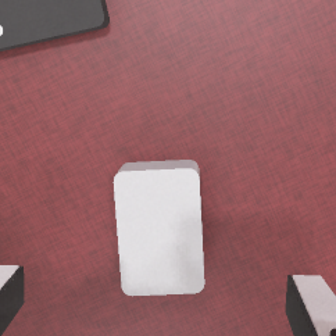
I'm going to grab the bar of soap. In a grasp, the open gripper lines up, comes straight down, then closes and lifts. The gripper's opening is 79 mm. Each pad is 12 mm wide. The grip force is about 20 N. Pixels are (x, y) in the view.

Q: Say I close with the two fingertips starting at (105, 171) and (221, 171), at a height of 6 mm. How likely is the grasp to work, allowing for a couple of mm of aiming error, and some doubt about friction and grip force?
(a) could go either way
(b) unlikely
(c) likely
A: c
